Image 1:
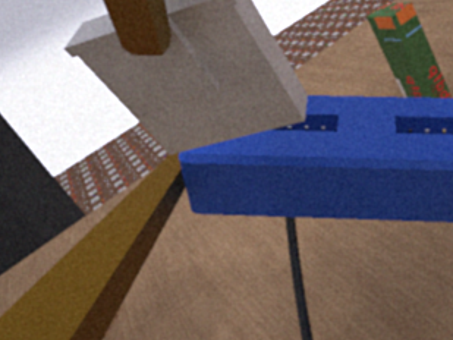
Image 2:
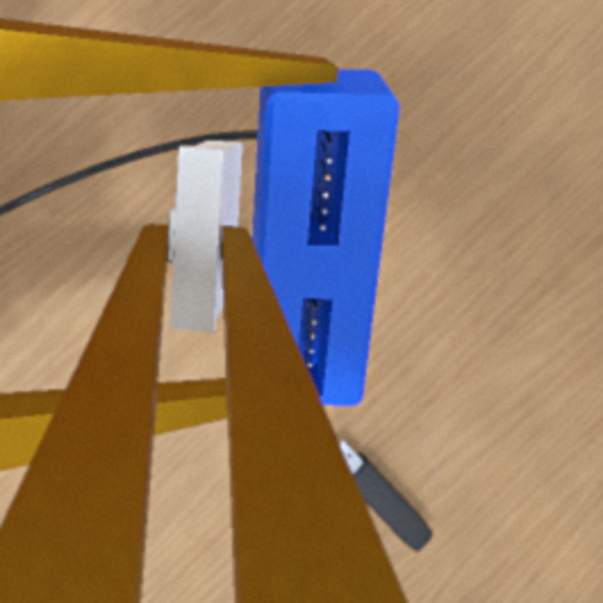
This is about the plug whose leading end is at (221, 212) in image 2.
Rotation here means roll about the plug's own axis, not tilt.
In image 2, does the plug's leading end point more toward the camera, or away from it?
Away
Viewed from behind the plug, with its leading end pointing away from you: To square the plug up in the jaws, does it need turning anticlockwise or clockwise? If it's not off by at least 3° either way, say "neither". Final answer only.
neither
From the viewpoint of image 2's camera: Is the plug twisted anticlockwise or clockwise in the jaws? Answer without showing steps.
Clockwise
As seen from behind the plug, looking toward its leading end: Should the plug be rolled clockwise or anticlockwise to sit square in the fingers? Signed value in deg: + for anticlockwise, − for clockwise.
2
